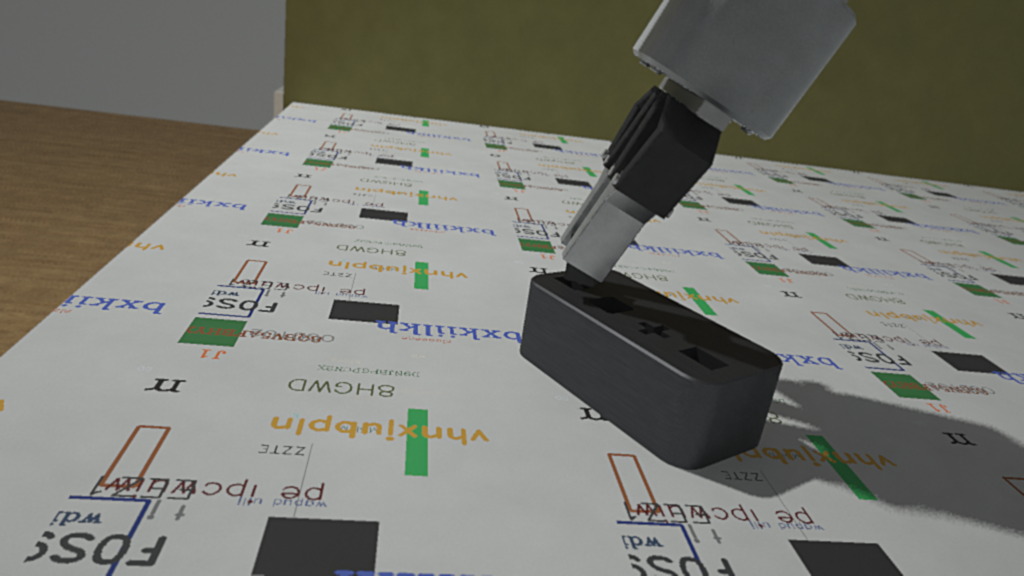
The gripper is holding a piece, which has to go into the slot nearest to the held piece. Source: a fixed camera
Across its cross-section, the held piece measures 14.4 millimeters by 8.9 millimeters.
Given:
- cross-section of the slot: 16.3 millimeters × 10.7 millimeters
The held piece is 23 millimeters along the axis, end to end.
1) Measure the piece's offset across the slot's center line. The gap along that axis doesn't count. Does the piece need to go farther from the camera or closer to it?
Farther from the camera, by 4.3 mm.
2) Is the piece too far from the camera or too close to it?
Too close to the camera, by 4.3 mm.
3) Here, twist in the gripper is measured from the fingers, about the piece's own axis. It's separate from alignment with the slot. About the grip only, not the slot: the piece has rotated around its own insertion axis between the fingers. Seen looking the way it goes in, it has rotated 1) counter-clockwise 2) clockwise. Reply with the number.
2
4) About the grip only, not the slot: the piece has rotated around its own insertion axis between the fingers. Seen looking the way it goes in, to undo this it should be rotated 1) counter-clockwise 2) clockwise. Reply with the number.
1
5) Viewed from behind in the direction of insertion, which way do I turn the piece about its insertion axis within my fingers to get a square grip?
Anticlockwise
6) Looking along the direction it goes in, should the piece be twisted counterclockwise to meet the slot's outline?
No.
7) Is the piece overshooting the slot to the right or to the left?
right
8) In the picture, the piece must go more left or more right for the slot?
More left
